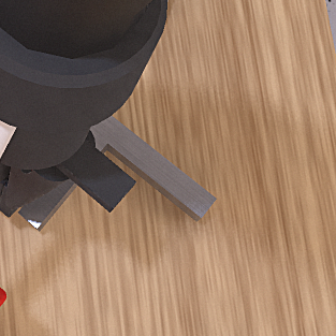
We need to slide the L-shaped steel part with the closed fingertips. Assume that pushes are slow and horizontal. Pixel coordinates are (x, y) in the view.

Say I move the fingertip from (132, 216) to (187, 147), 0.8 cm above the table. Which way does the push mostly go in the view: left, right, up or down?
up

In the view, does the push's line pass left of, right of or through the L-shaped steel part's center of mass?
Right of it

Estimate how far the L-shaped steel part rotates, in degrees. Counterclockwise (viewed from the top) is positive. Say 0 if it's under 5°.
29
